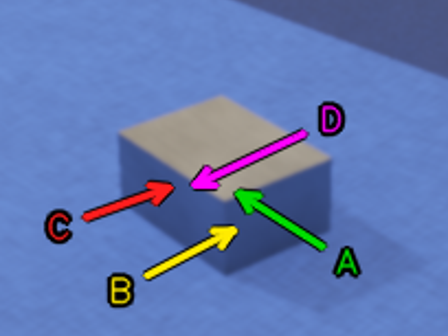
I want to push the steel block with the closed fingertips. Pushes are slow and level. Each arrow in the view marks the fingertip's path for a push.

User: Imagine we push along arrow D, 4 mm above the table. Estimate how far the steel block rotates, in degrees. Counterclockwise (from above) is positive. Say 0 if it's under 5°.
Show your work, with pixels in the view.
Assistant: The push goes from [303, 133] to [195, 184].
In the view, it goes mostly left.
The center of mass is at [223, 181]. Projected to the push's height, it's at [224, 208].
The push's line passes above the center of mass.
Pushing left, above the center of mass, turns it counterclockwise.
Answer: 34
